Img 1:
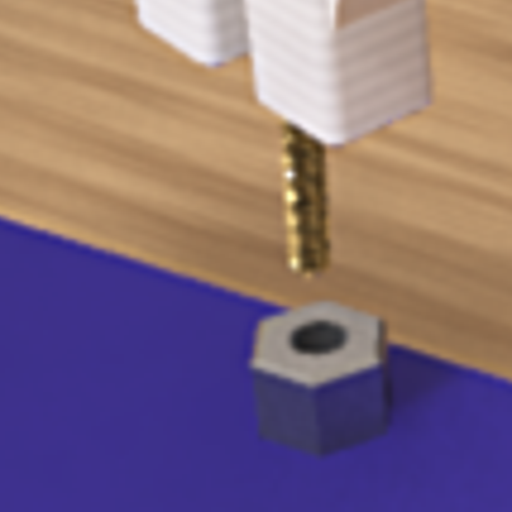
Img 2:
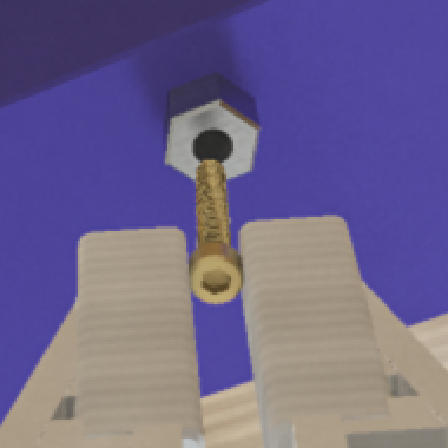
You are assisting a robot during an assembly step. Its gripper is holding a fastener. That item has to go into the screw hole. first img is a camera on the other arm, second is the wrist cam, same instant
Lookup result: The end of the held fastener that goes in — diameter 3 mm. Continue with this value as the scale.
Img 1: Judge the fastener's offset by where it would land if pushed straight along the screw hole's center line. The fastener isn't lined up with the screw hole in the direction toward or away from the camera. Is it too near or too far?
Too far

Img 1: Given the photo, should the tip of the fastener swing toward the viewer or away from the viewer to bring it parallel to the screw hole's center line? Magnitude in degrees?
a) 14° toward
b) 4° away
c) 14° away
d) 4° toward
b

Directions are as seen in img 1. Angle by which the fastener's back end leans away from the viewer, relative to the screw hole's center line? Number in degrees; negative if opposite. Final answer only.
+4

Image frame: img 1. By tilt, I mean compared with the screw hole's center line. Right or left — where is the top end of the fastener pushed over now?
It is pushed over to the right.

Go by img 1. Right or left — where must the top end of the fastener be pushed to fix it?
It must be pushed to the left.

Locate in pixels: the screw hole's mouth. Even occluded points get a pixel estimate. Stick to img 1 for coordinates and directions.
(318, 338)

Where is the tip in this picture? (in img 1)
(310, 266)

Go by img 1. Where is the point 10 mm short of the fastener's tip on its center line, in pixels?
(303, 134)

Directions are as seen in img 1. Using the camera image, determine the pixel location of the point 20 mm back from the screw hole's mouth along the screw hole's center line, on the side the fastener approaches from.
(292, 86)

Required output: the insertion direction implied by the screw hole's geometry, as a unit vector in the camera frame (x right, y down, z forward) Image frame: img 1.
[0.02, 0.80, 0.60]

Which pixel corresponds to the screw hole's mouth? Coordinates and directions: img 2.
(212, 147)

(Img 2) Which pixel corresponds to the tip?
(210, 172)

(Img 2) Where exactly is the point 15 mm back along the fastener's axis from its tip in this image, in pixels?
(214, 249)

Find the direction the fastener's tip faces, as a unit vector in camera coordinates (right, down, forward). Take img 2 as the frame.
[0.03, -0.45, 0.89]

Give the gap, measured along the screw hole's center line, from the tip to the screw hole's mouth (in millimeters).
5

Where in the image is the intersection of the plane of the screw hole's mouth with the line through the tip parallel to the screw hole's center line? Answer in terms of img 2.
(206, 144)

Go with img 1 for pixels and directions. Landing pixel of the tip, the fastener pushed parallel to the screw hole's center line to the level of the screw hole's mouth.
(317, 332)

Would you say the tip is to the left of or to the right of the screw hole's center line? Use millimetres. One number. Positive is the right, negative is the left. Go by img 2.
-1
